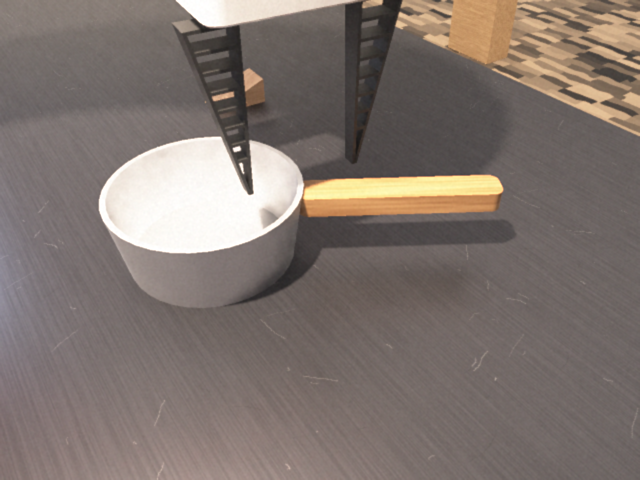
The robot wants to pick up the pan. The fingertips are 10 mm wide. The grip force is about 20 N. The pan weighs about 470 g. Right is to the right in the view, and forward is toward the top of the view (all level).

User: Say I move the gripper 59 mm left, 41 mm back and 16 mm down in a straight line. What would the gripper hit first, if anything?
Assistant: The pan
